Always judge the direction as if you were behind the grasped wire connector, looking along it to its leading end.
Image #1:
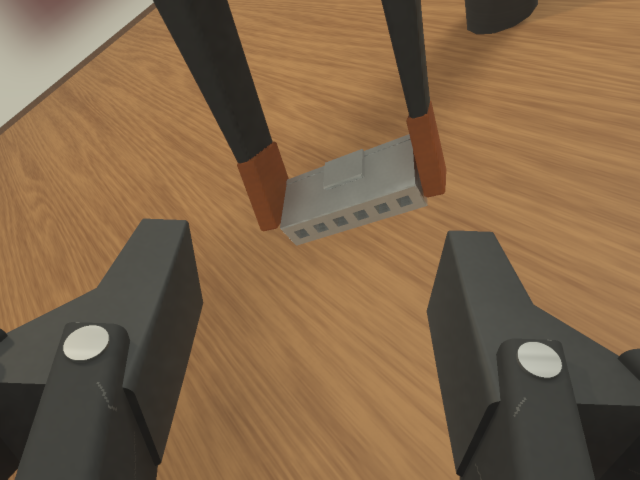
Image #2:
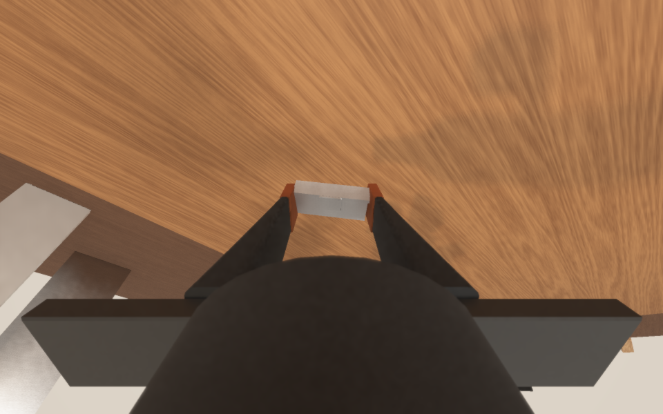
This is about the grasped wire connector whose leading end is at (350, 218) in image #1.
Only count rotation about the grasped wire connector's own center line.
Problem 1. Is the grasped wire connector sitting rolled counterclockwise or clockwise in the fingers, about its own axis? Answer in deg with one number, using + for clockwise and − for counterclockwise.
8
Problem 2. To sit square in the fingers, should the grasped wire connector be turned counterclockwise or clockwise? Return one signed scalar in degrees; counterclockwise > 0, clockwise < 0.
8
